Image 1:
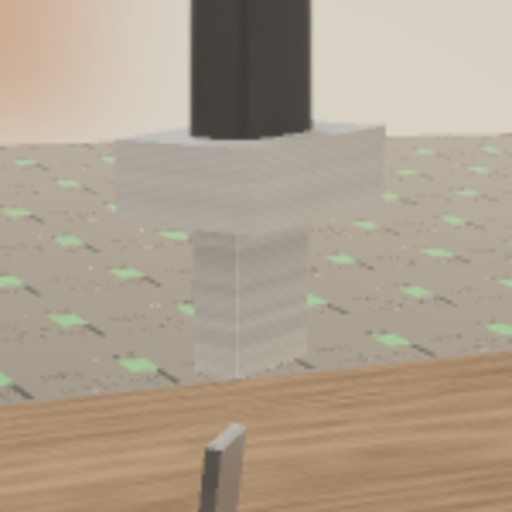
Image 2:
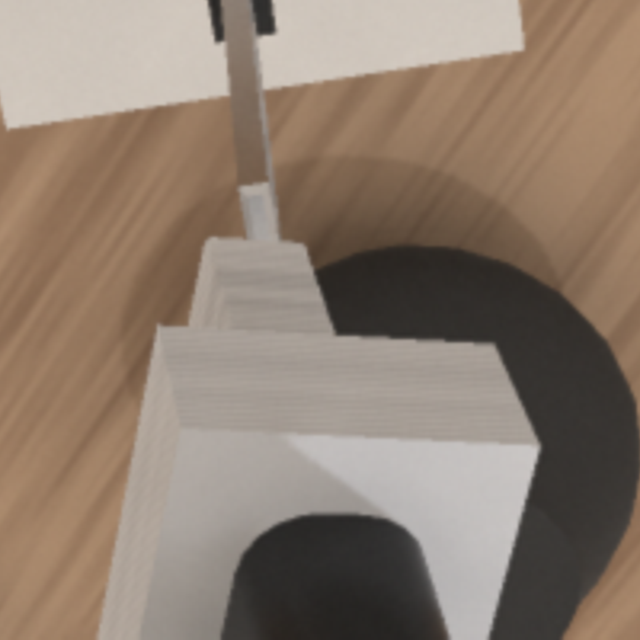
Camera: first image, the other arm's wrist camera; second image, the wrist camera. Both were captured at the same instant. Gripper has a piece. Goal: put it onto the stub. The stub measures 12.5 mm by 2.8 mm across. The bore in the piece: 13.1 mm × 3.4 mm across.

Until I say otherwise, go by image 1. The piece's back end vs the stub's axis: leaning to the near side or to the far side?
far side
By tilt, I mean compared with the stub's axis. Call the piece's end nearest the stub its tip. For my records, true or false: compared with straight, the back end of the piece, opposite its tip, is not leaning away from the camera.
False
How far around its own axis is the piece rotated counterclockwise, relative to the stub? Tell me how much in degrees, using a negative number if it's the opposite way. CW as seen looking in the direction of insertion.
-19
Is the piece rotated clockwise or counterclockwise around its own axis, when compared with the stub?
clockwise
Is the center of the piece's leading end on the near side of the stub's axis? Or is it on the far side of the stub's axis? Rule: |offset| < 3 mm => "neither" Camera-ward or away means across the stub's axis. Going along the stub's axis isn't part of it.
neither
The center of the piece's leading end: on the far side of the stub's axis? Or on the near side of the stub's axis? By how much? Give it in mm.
1.4 mm to the near side
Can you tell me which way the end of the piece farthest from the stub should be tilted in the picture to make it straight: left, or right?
Right
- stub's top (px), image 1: [226, 433]
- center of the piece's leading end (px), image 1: [251, 364]
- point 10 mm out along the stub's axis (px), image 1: [232, 375]
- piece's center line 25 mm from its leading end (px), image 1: [251, 204]
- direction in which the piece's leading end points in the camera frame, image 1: [0.03, 0.92, 0.39]
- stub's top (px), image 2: [263, 245]
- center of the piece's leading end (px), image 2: [236, 328]
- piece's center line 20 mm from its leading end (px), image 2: [279, 480]
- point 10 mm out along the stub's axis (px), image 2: [270, 310]
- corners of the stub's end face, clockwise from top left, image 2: [247, 196], [262, 194], [279, 294], [264, 296]
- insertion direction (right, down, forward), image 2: [-0.02, -0.38, 0.93]
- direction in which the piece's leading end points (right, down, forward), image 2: [-0.14, -0.37, 0.92]
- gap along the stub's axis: 12.5 mm
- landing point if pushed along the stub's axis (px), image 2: [230, 246]
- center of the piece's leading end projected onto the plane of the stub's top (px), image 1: [243, 438]
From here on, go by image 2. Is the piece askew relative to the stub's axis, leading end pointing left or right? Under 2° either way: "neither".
left
